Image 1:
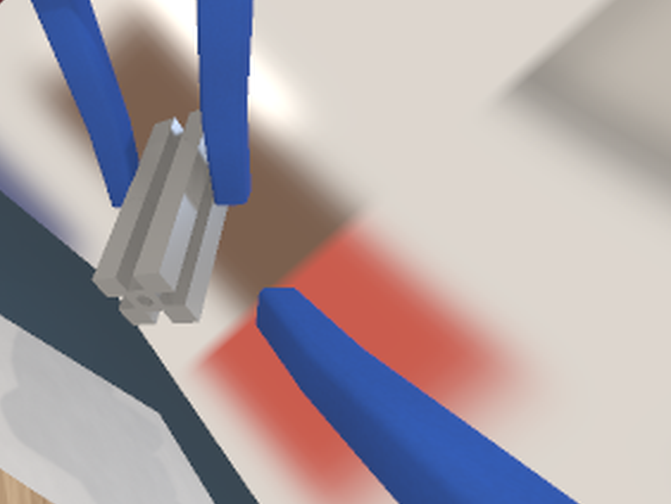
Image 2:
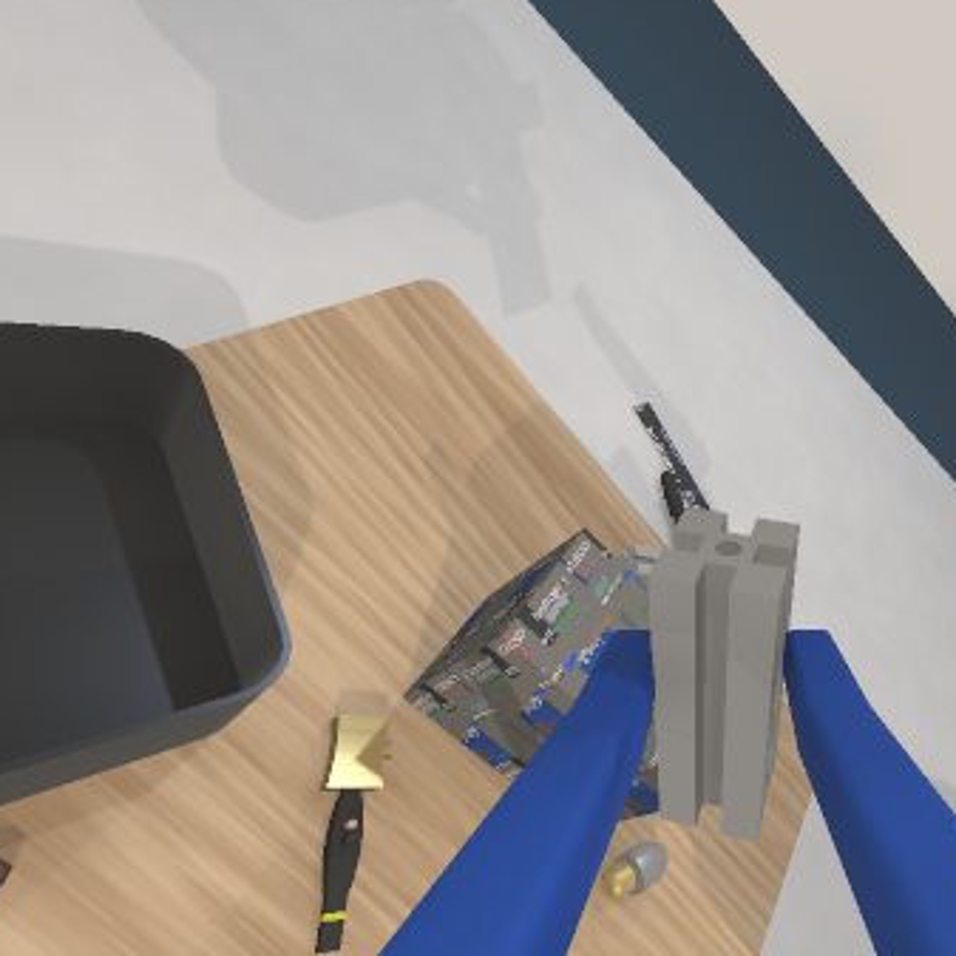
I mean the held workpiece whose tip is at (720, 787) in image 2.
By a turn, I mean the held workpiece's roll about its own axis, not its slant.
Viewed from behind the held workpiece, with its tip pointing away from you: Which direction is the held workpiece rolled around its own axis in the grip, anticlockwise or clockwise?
clockwise

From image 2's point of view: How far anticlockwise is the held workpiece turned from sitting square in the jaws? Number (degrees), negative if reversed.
-14

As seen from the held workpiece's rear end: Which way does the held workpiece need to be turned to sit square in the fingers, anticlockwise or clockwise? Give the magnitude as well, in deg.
14 deg anticlockwise
